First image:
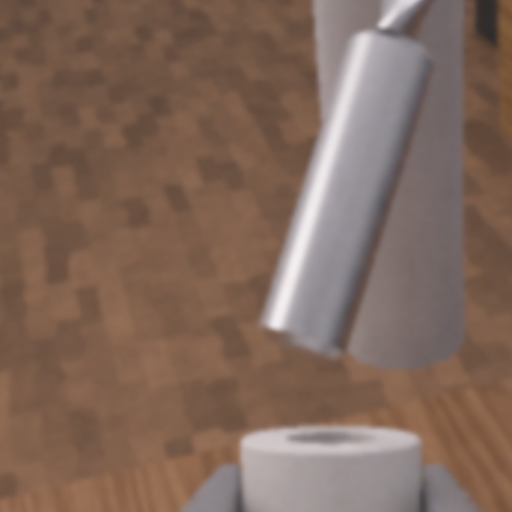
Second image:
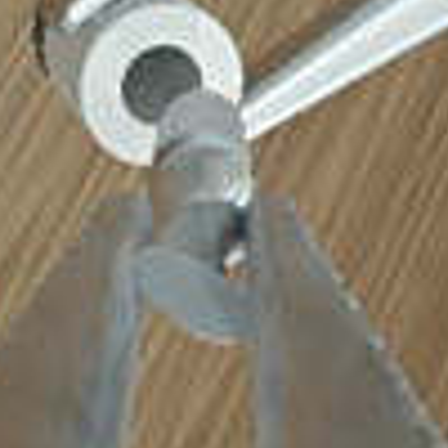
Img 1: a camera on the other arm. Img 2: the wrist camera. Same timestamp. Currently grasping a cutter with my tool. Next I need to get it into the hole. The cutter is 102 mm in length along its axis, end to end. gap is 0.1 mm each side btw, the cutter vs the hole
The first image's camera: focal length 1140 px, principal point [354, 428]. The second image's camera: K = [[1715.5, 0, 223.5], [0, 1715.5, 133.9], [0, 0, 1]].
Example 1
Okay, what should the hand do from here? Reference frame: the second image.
Swing the cutter's back end 17° right and 10° toward the bottom of the picture, pivoting on its leading end. Shift the cutter 2 mm left and 4 mm toward the top of the picture. Then slide it straight in.
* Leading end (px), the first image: [299, 349]
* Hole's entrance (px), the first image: [331, 437]
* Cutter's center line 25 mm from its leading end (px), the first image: [351, 183]
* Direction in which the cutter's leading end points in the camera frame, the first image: [-0.29, 0.95, -0.05]
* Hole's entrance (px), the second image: [162, 86]
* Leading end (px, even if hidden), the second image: [202, 132]
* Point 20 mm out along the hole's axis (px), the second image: [200, 124]
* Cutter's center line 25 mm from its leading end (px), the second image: [200, 158]
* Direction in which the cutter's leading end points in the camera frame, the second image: [0.00, -0.14, 0.99]
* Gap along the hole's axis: 13 mm
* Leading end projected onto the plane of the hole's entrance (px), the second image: [178, 107]
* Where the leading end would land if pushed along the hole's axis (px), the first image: [300, 438]
